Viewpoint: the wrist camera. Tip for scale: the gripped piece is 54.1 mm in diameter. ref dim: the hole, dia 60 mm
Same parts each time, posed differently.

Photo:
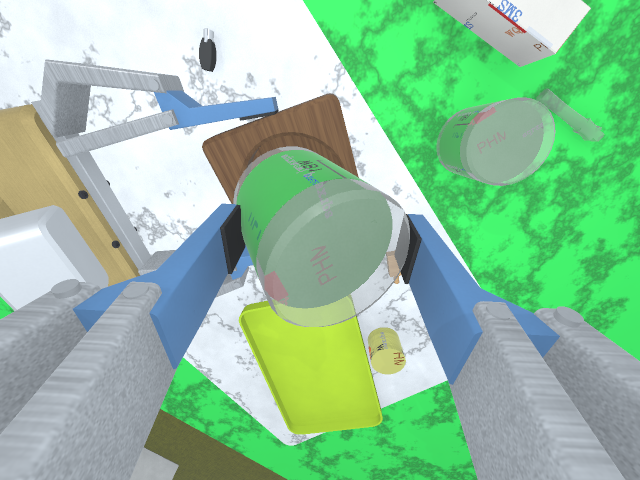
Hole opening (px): (294, 190)

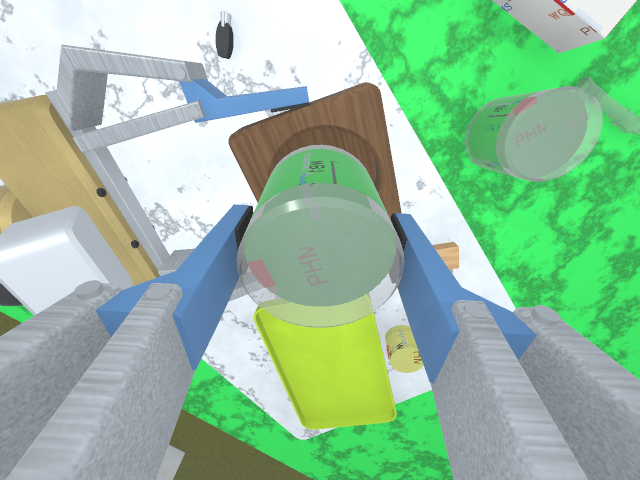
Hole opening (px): (325, 187)

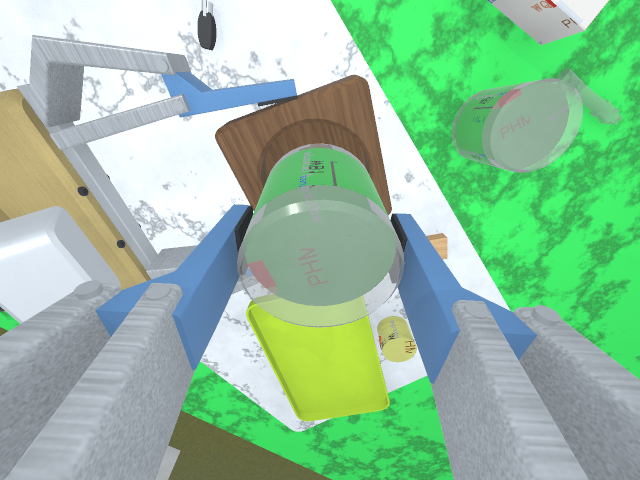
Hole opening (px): (315, 181)

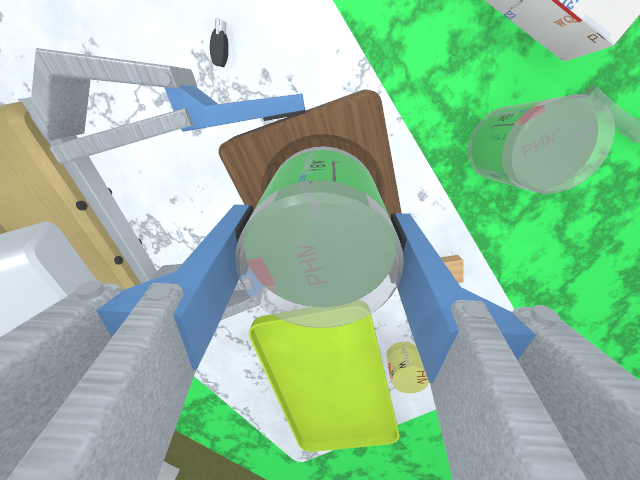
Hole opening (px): (322, 200)

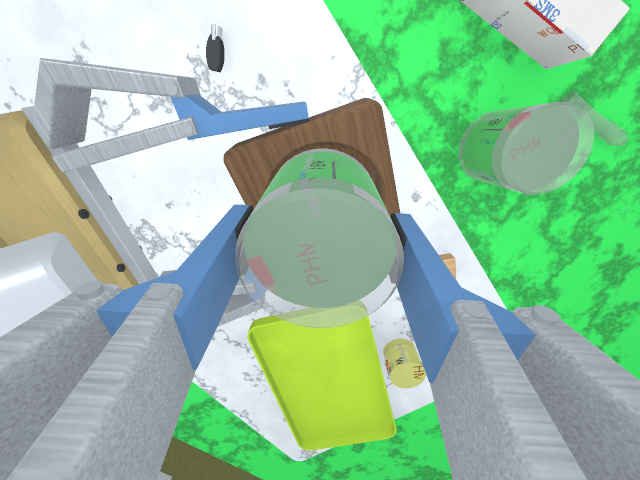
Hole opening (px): (325, 204)

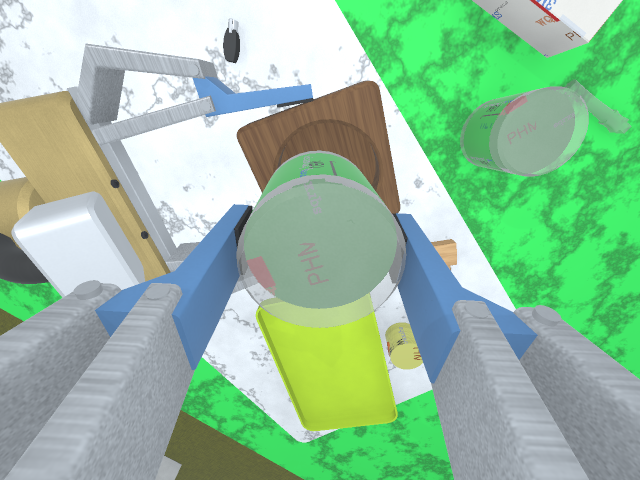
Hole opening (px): (327, 179)

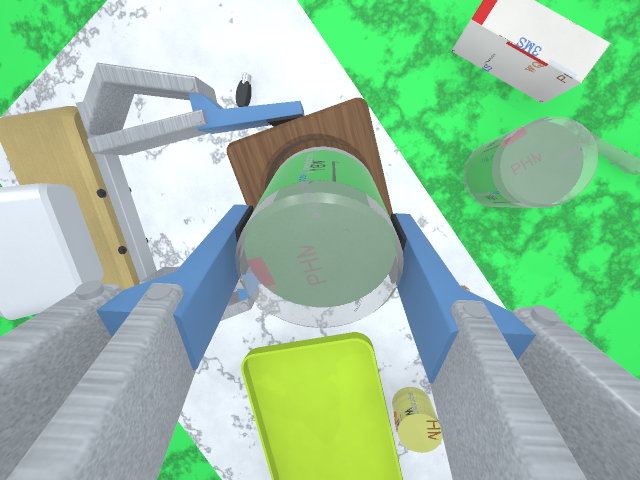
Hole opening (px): (316, 196)

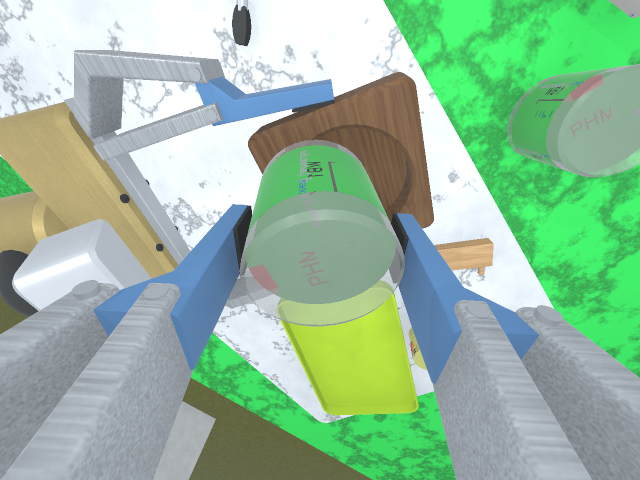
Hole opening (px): (350, 190)
